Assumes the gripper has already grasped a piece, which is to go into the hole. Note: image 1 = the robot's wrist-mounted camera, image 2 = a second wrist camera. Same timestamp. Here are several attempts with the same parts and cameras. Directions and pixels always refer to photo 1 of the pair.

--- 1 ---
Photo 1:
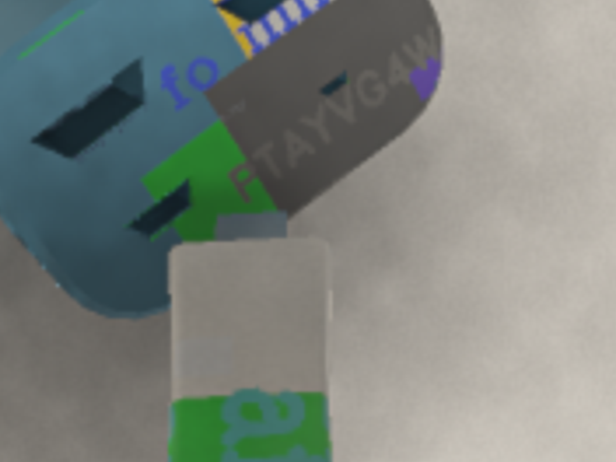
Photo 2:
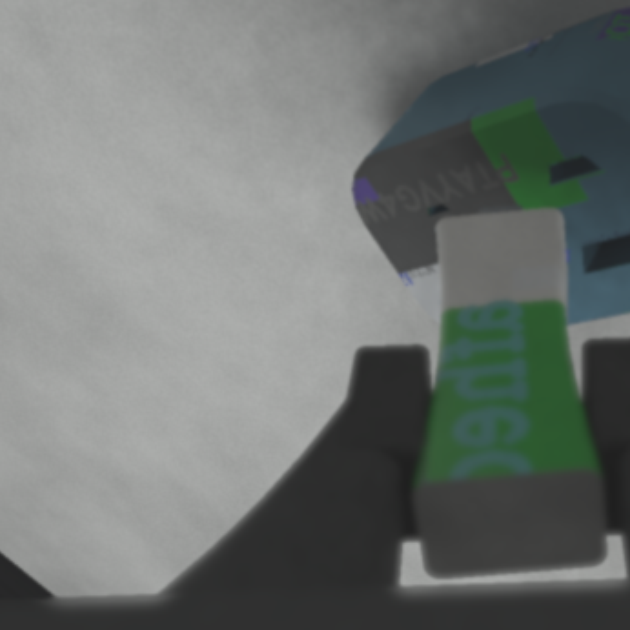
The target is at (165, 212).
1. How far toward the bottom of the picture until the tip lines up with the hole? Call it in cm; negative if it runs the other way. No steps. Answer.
0.13

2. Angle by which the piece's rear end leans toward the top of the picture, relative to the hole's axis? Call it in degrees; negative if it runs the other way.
-14.4

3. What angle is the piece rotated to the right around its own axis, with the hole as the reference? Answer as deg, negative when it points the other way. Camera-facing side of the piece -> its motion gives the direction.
24.7

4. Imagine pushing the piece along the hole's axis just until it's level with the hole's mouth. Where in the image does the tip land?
(213, 194)

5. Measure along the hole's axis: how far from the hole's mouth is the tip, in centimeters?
1.05 cm

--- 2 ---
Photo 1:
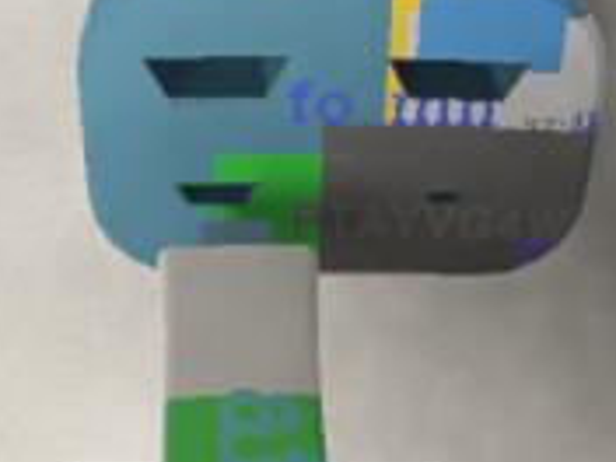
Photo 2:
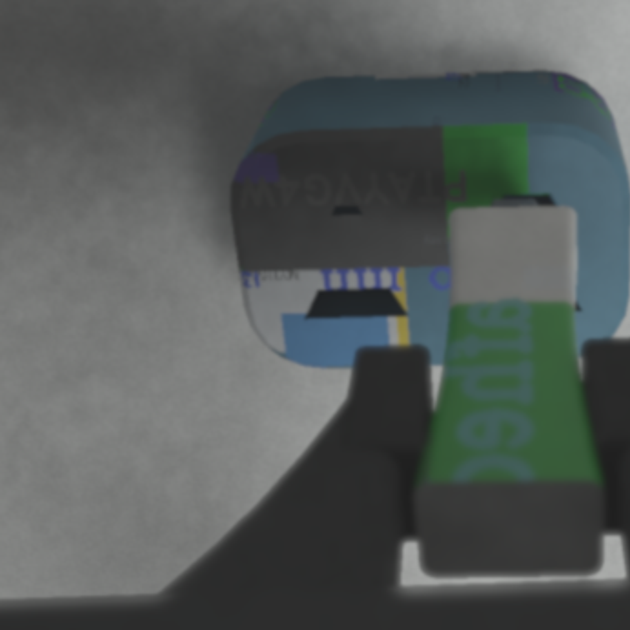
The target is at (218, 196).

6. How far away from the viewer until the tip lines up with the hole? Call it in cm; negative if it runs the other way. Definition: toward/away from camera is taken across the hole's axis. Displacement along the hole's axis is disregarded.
-0.17

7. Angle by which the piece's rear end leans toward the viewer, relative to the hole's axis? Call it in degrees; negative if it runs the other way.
0.8

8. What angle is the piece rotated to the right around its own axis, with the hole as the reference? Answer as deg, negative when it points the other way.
0.0

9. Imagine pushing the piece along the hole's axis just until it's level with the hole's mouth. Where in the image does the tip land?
(235, 209)

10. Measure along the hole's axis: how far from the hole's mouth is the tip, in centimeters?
0.38 cm

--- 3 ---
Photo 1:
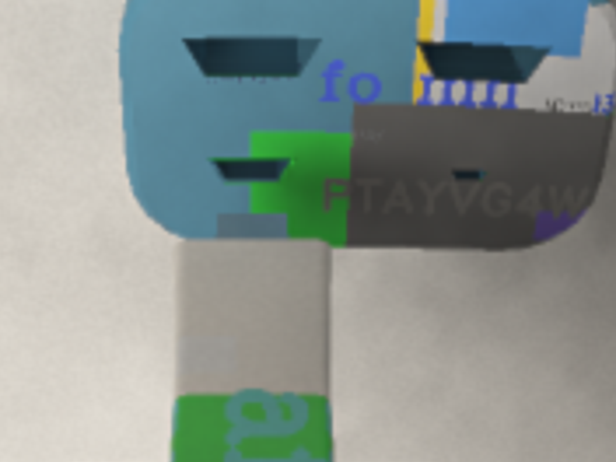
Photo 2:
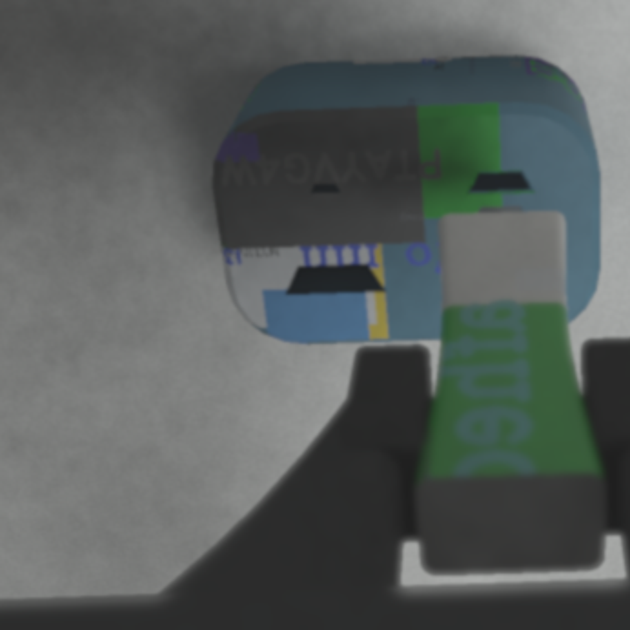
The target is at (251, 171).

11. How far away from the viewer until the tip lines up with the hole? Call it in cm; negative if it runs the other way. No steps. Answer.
0.00

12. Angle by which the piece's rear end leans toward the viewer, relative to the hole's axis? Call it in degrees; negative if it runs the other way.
0.0

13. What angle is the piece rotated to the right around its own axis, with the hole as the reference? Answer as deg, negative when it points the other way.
0.0

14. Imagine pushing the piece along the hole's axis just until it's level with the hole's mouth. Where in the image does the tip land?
(251, 171)

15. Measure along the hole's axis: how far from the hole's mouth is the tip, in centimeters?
1.05 cm
